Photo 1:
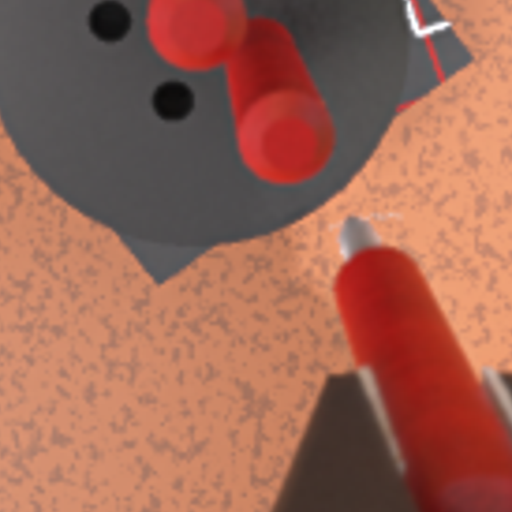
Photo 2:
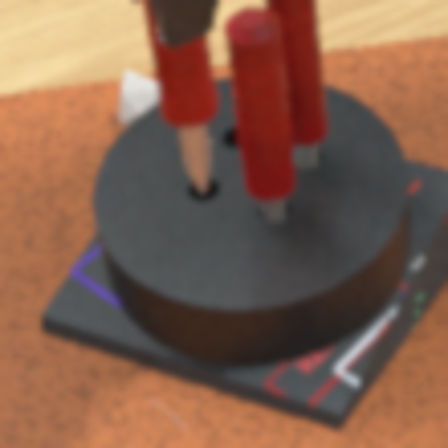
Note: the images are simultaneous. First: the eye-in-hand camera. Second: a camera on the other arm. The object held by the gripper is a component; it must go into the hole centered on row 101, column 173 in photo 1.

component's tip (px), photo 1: [349, 216]
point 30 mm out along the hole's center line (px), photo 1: [170, 169]
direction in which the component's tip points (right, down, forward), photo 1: [0.00, -0.19, 0.98]
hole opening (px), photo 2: [203, 189]
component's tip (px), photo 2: [203, 191]
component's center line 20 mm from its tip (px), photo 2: [189, 109]
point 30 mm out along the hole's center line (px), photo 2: [185, 76]
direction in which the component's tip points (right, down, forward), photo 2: [0.09, 0.69, 0.72]
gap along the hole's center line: 24 mm
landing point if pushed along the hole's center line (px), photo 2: [217, 282]
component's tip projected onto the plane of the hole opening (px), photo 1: [323, 154]
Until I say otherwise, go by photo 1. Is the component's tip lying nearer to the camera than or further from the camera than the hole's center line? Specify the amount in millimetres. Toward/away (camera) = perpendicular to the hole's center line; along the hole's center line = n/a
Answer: 12 mm further
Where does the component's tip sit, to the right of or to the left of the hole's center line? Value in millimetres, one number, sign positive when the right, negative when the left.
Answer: 20
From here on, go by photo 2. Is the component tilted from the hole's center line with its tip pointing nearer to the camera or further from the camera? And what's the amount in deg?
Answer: 0°
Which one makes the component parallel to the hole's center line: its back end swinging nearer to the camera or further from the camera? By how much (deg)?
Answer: 0°
